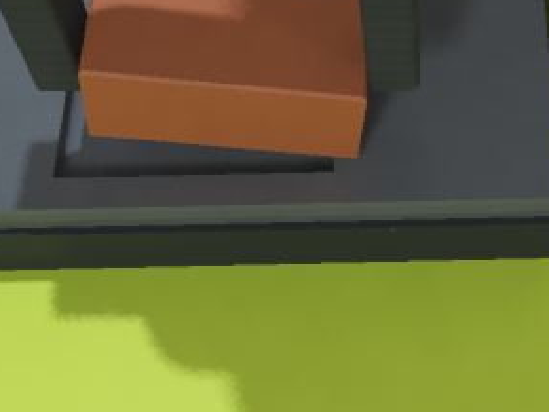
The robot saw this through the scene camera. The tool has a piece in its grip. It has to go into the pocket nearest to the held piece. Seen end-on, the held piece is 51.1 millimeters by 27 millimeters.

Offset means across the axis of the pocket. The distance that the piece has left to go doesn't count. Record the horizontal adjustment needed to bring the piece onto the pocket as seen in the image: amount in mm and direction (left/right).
7.1 mm left

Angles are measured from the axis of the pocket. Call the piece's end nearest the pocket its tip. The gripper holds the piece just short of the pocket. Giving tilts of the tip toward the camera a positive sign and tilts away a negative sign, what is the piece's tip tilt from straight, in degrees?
-3°

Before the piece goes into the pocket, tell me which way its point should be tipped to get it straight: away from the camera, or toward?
Toward

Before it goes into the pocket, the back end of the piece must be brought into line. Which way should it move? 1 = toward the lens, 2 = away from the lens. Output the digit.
2

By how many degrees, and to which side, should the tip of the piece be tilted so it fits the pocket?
8° to the right

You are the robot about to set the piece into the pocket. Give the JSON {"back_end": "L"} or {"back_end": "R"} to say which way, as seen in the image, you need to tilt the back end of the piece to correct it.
{"back_end": "L"}

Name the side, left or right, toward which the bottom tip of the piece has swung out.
left
